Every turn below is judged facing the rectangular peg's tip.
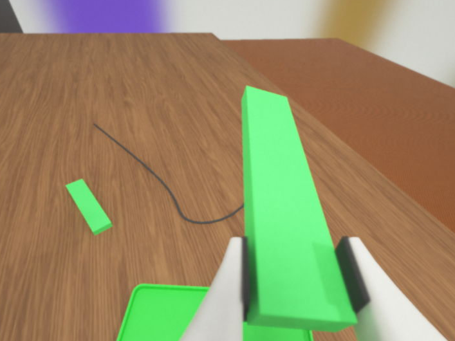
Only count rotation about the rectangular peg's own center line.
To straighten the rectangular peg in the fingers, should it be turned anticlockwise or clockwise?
Clockwise
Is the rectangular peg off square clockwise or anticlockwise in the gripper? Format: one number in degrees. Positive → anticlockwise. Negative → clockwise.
+17
